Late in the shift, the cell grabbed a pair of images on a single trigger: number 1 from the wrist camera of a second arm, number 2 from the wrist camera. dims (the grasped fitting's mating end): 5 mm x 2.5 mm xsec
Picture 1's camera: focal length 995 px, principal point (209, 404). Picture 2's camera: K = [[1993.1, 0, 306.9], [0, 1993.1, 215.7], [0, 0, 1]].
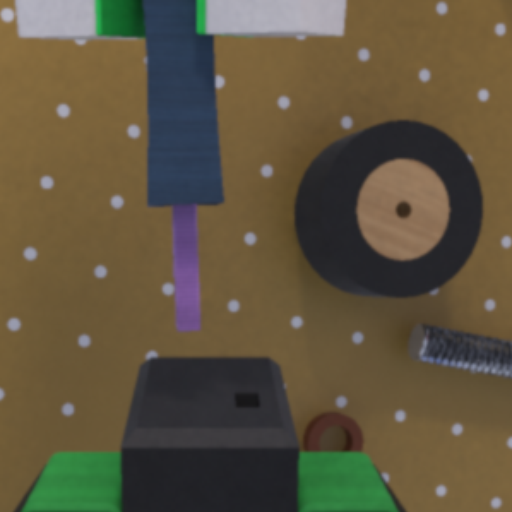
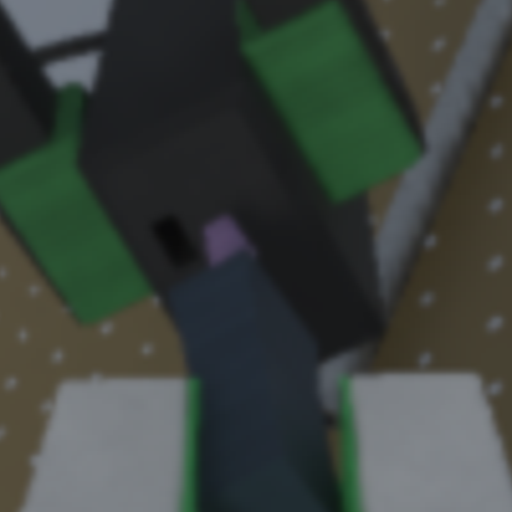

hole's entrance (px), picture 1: (247, 399)
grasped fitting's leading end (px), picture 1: (188, 328)
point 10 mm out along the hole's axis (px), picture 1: (248, 310)
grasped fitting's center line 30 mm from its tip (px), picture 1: (178, 32)
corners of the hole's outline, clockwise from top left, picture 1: (234, 392), (258, 392), (260, 407), (235, 407)
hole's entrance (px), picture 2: (175, 241)
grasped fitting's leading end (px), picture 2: (229, 240)
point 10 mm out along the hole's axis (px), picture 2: (171, 286)
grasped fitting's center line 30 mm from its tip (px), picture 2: (263, 437)
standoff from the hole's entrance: 8.3 mm
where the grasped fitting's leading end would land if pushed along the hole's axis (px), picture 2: (230, 204)
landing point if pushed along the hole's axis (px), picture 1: (188, 402)
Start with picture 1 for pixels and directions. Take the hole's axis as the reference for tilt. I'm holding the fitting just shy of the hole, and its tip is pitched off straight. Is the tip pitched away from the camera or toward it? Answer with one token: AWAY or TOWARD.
TOWARD
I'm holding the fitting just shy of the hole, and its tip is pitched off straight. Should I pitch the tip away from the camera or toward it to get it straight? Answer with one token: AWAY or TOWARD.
AWAY
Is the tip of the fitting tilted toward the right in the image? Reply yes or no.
yes
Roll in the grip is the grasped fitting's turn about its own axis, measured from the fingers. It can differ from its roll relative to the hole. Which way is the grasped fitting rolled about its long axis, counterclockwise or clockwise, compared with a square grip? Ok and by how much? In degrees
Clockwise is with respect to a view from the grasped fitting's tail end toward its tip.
counterclockwise, 30°
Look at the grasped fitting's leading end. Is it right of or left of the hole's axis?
left
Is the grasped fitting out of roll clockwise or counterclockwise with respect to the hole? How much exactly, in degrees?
counterclockwise, 3°
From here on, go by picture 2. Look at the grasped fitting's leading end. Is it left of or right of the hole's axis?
right
